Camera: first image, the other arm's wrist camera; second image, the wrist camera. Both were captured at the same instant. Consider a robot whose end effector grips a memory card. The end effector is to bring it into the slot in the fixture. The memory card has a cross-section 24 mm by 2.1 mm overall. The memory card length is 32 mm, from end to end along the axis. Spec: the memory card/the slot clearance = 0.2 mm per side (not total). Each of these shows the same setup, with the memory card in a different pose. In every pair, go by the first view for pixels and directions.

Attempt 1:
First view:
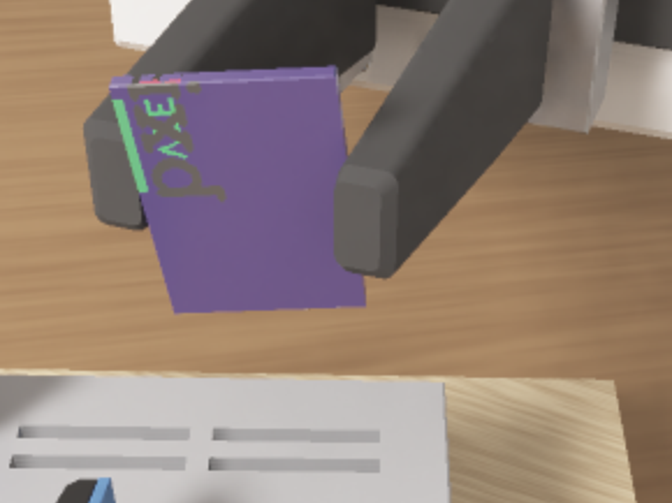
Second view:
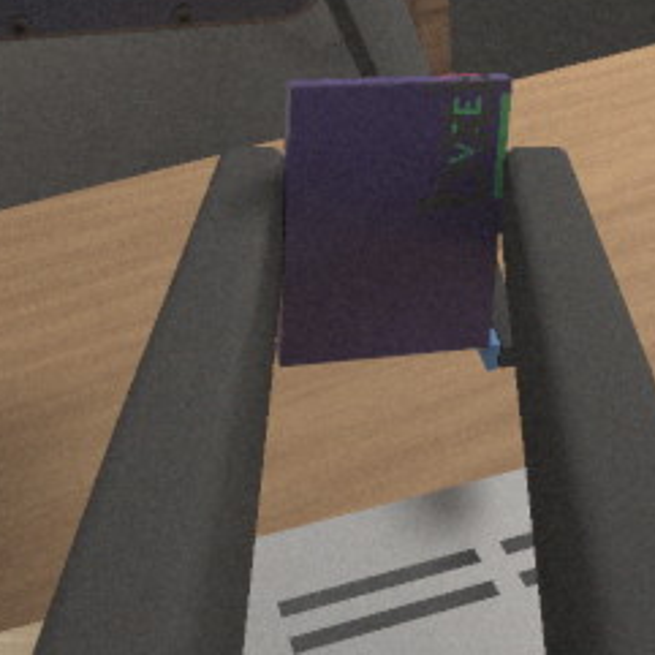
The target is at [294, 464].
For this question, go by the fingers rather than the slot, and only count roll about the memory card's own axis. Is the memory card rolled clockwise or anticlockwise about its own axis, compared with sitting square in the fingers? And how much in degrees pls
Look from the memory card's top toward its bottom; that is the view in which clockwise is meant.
16° anticlockwise
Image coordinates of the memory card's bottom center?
[270, 305]
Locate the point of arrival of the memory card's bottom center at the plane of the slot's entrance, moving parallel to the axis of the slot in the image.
[280, 464]

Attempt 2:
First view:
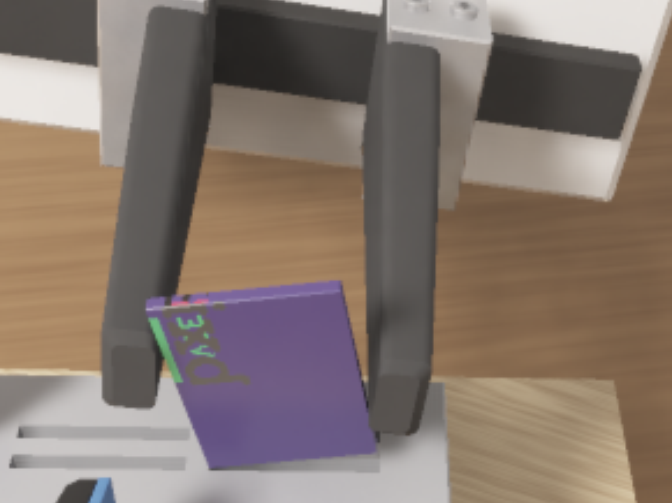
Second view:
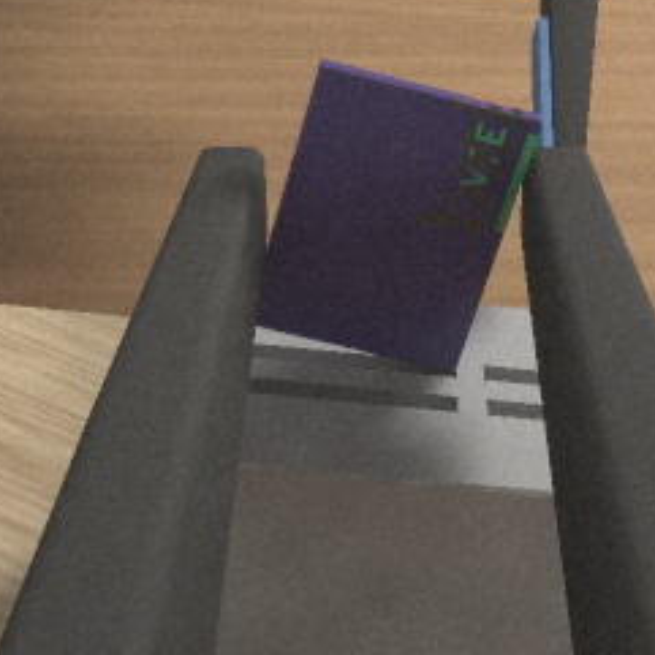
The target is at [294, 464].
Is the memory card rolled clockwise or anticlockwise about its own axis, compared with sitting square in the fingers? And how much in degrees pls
1° anticlockwise
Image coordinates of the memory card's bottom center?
[293, 455]
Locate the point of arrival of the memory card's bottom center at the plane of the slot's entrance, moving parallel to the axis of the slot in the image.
[293, 465]

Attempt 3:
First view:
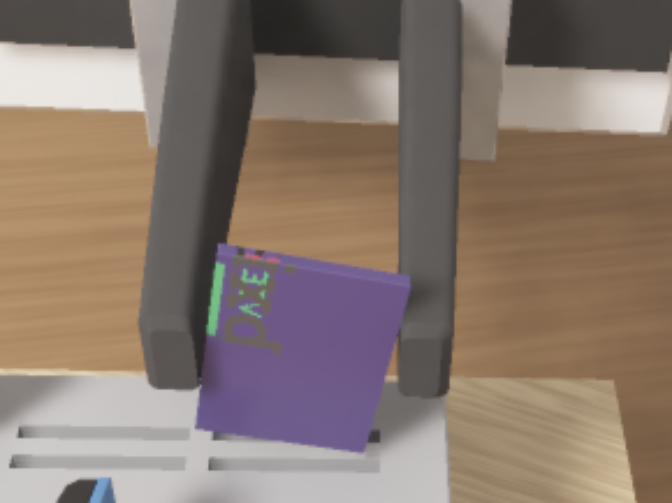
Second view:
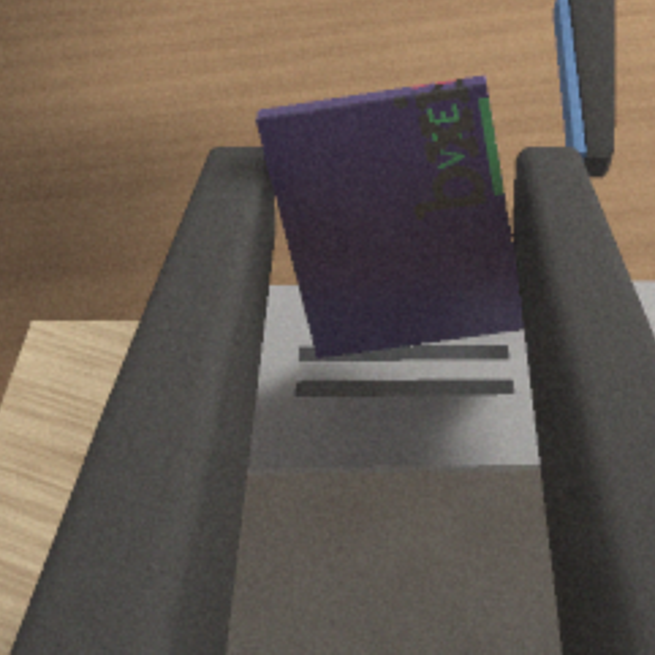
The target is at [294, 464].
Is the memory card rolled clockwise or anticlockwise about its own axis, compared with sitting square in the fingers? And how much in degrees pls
0°
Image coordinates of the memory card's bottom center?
[280, 437]
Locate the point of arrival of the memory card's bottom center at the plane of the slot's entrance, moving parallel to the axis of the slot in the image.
[281, 454]

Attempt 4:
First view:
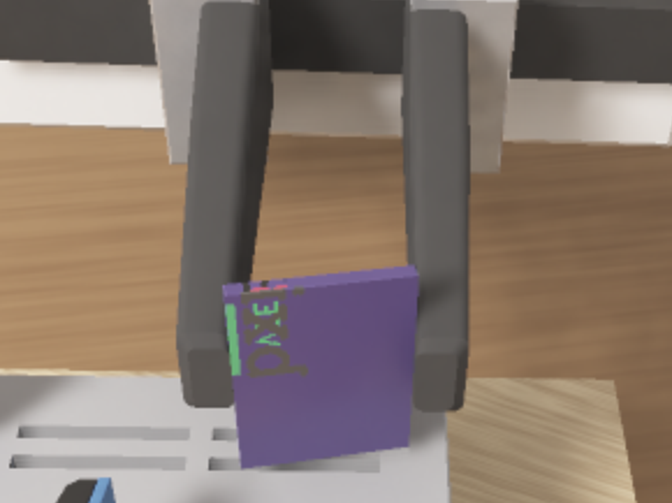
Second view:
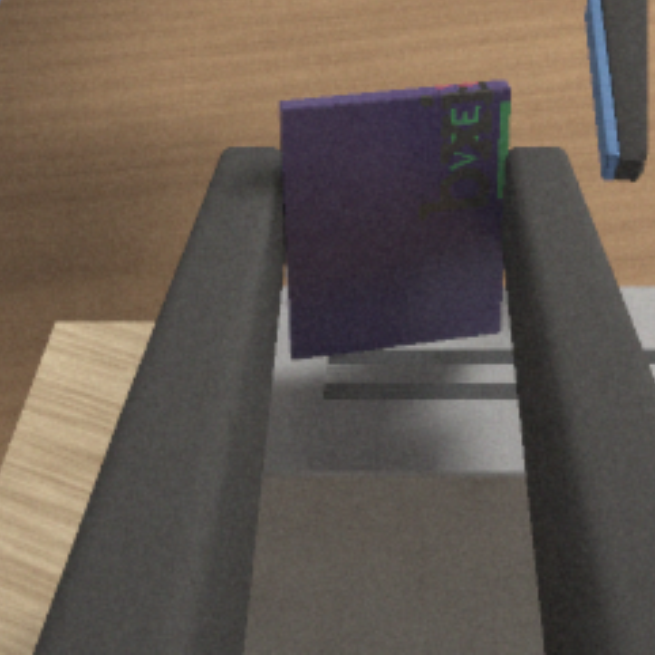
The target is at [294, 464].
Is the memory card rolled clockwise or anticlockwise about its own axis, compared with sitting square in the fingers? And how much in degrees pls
11° anticlockwise
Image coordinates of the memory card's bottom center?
[324, 453]
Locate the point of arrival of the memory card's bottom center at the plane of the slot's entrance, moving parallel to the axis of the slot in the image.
[325, 464]

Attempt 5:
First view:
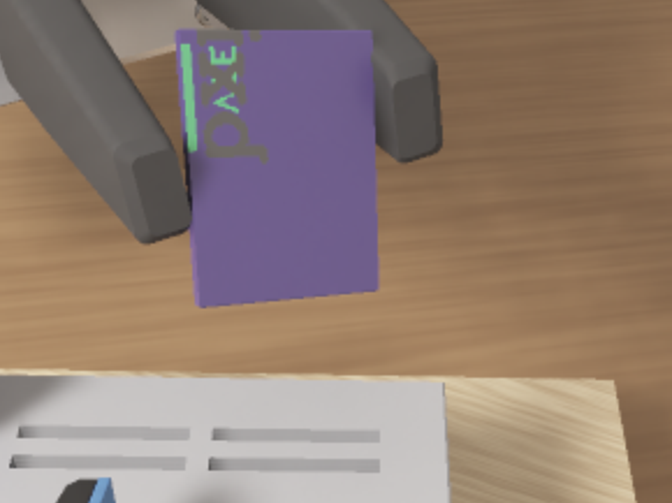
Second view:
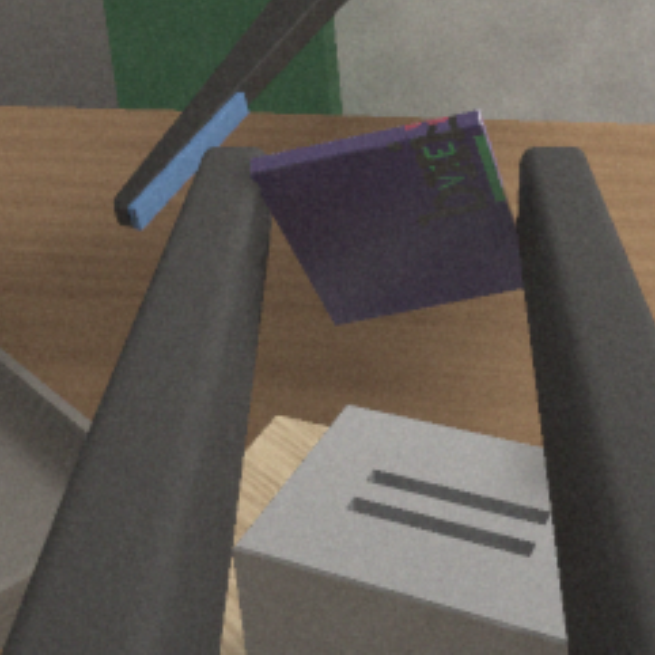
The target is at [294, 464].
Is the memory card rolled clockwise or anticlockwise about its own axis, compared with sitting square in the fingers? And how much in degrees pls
5° anticlockwise
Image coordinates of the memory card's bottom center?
[289, 298]
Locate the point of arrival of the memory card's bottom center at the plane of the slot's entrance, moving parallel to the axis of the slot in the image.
[296, 453]
